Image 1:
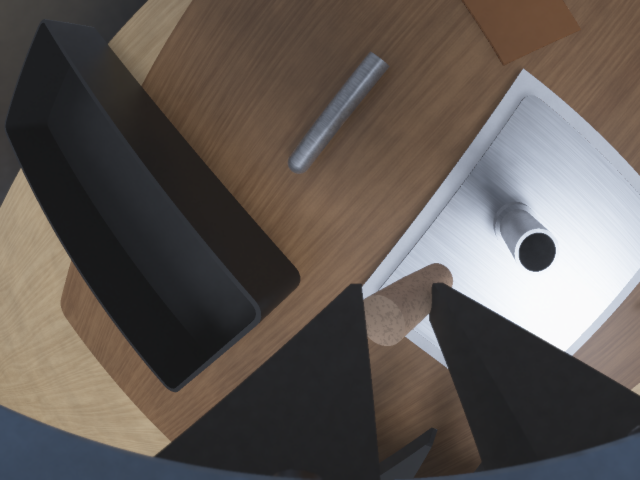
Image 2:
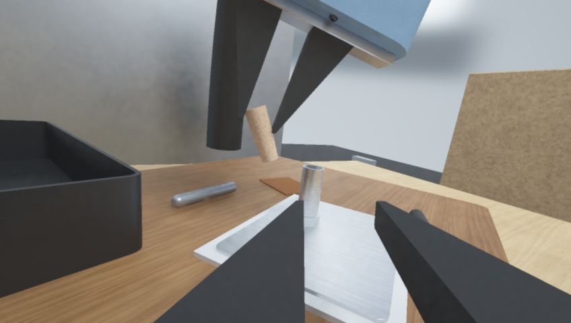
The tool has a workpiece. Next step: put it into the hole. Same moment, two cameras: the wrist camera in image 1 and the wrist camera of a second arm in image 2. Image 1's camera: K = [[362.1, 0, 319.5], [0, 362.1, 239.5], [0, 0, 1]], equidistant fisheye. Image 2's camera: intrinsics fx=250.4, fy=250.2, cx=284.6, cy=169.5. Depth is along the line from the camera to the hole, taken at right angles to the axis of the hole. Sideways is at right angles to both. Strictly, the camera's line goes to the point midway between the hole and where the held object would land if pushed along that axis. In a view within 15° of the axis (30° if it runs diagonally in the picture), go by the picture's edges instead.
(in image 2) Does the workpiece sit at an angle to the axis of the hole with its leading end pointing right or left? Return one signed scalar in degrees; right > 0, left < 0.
+22
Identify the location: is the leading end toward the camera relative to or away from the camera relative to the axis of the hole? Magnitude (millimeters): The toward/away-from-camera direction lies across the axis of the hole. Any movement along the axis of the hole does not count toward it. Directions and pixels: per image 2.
15.4 mm toward
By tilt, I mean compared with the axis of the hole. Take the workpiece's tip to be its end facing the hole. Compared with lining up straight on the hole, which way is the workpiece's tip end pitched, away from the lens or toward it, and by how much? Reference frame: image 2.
Away from the lens, 4°
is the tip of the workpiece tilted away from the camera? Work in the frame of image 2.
yes
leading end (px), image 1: [437, 279]
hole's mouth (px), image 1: [537, 252]
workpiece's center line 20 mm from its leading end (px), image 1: [407, 301]
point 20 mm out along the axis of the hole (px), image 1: [553, 274]
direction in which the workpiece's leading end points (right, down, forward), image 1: [0.66, -0.21, 0.72]
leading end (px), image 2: [270, 159]
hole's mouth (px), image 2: [313, 167]
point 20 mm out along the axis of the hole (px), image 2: [317, 138]
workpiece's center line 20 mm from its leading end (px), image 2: [261, 129]
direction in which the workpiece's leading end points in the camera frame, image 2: [0.26, 0.93, 0.27]
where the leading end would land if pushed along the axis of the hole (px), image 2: [269, 166]
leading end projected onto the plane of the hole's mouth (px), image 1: [438, 274]
